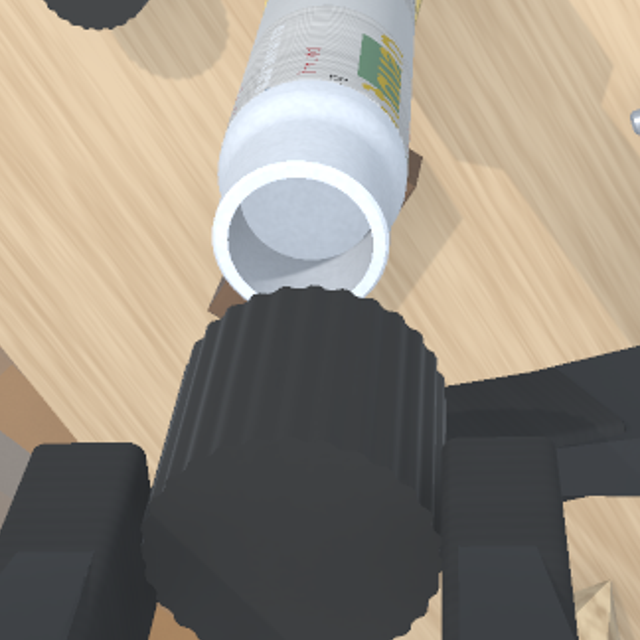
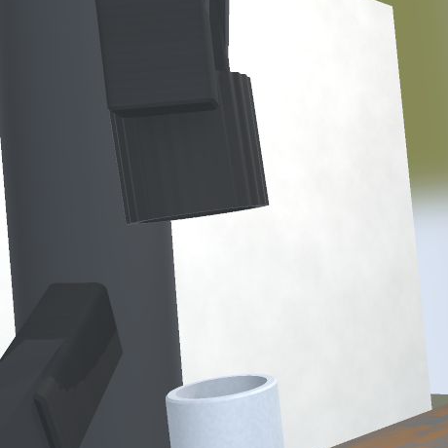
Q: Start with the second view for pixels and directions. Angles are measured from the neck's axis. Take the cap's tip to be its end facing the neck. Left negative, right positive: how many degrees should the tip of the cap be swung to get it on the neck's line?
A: -2.0°
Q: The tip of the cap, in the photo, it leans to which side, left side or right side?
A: right
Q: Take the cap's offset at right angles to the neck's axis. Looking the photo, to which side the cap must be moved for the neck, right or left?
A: Right
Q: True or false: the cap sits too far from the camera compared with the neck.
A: False
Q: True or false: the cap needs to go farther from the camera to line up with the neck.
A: True
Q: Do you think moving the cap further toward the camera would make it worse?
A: Yes
